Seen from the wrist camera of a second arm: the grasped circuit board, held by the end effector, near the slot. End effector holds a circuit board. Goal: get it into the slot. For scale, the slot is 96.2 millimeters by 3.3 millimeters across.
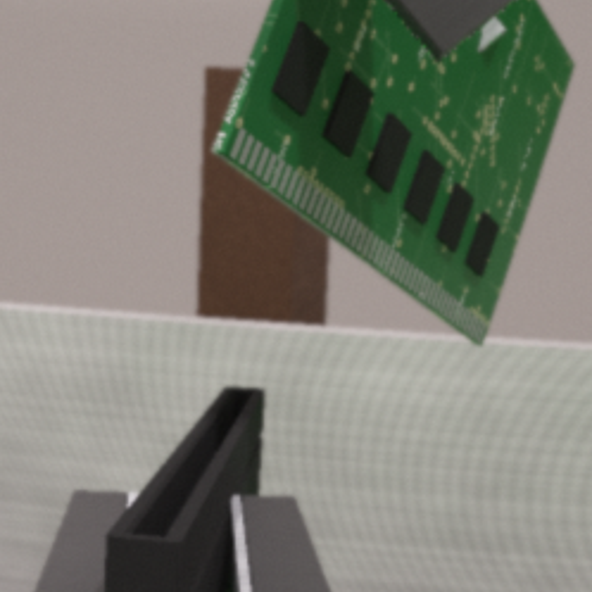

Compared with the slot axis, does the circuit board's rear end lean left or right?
Right
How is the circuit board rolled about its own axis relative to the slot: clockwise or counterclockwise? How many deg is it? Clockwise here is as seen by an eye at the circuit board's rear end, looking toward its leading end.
Clockwise, 28°
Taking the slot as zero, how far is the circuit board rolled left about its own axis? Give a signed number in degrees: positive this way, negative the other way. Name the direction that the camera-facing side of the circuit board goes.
28
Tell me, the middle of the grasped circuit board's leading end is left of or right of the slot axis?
Right
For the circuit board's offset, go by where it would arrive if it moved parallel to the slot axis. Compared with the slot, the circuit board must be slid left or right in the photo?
Left
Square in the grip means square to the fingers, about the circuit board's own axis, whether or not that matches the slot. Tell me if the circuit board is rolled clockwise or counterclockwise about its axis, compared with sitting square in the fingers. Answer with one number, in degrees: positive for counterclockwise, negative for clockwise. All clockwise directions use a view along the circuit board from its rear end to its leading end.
-29
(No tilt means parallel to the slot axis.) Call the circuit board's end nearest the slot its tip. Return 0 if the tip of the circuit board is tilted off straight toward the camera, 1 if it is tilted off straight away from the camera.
0
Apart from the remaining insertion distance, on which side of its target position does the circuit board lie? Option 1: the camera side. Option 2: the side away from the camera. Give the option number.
2
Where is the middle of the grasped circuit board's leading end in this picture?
(377, 271)
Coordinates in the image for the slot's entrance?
(210, 439)
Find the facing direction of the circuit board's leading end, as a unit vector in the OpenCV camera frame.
[-0.35, 0.93, -0.13]
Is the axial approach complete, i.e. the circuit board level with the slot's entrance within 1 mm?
No
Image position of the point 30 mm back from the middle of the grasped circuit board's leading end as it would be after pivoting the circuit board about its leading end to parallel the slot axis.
(388, 68)
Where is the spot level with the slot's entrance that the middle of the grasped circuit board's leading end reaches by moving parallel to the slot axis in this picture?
(368, 417)
